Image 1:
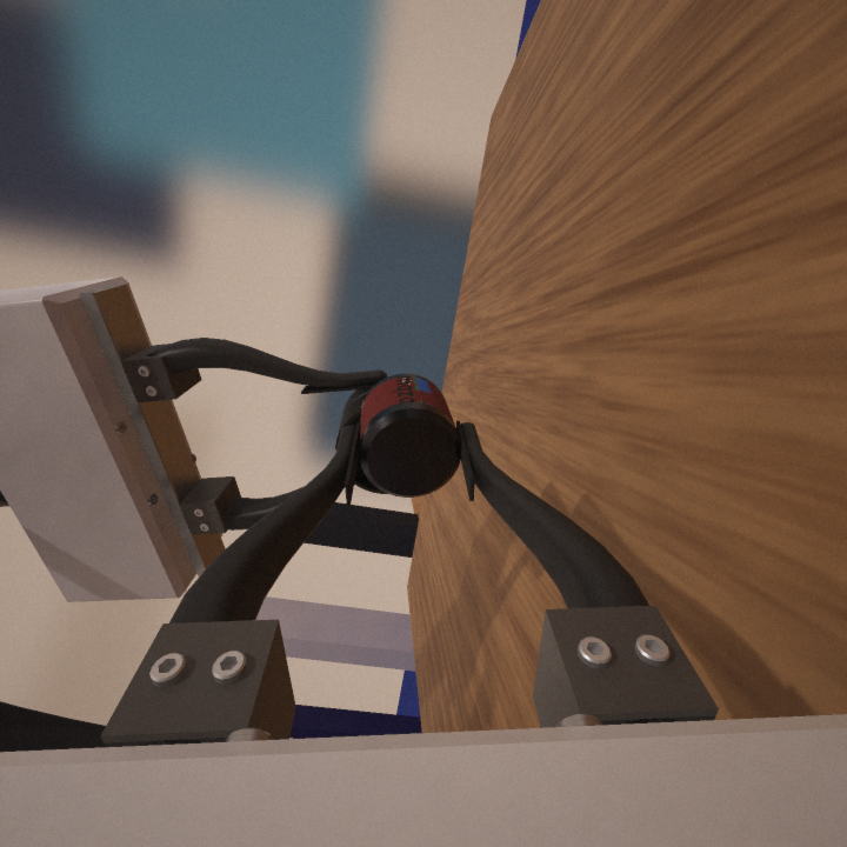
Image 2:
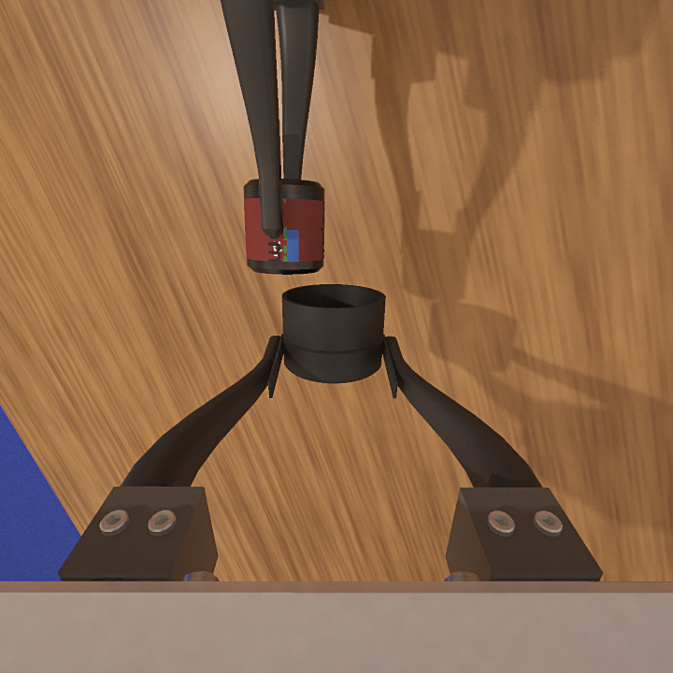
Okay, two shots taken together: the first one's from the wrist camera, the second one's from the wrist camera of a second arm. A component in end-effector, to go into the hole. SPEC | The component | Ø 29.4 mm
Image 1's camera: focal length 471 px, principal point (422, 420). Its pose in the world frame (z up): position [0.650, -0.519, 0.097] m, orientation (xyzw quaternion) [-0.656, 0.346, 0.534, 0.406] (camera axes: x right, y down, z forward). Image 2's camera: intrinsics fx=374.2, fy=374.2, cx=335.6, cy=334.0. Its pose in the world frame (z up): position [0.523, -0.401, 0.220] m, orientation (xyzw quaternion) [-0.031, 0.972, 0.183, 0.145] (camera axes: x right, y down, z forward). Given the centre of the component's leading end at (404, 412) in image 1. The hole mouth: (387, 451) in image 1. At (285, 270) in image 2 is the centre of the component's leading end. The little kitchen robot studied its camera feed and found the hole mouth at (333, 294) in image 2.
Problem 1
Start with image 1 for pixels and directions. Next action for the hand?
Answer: Swing the component's back end 3° left, pivoting on its leading end. Shift the component 6 mm left and 20 mm farther from the camera. Then guide it straight in.
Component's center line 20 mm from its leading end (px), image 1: (408, 439)
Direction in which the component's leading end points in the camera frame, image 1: [-0.11, -0.43, 0.90]
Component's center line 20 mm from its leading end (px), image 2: (285, 216)
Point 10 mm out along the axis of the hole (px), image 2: (334, 267)
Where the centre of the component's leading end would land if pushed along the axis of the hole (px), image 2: (286, 288)
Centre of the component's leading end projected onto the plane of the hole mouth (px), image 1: (403, 403)
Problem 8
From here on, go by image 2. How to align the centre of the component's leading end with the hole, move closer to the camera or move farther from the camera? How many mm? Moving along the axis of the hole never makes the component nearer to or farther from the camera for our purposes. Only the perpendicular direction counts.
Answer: 10 mm closer
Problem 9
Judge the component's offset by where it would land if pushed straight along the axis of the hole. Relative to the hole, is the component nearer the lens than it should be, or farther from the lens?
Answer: Farther
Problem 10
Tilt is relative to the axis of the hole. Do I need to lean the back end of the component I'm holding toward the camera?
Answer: Yes.
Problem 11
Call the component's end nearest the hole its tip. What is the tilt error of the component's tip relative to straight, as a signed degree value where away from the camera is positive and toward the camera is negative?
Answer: -3°
